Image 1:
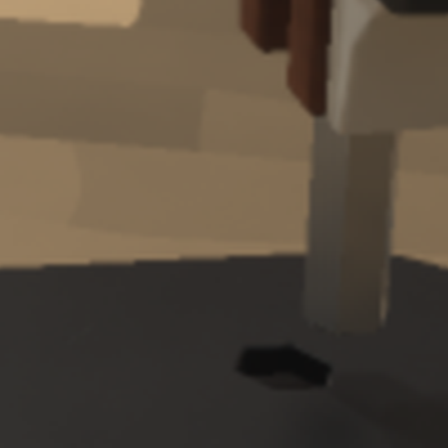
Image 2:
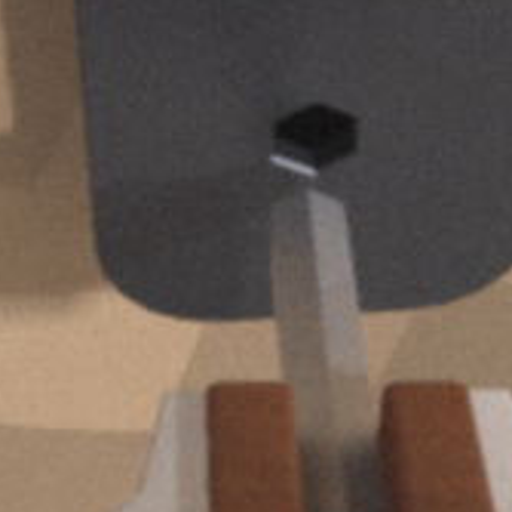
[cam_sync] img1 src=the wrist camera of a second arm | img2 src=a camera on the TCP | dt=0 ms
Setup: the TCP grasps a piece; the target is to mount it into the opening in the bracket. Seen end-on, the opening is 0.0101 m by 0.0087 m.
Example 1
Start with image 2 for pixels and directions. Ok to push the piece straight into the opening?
No. Tilt the piece's tail end 3° right and 3° to the far side, pivoting on its tip. Shift the piece 0.0025 m right and 0.0047 m to the near side. Then slide it straight in.
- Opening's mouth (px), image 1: (284, 366)
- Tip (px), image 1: (344, 316)
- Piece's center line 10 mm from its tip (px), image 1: (350, 224)
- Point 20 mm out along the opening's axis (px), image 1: (301, 178)
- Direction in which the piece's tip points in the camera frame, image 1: [0.01, 0.94, 0.33]
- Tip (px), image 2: (305, 217)
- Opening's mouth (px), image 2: (315, 138)
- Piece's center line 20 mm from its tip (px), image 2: (324, 380)
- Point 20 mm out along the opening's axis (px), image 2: (345, 295)
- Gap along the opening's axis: 0.0060 m
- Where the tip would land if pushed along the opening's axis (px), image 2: (297, 173)
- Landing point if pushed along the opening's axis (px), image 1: (338, 371)
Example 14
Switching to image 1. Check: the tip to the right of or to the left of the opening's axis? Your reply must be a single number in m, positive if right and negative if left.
0.0053
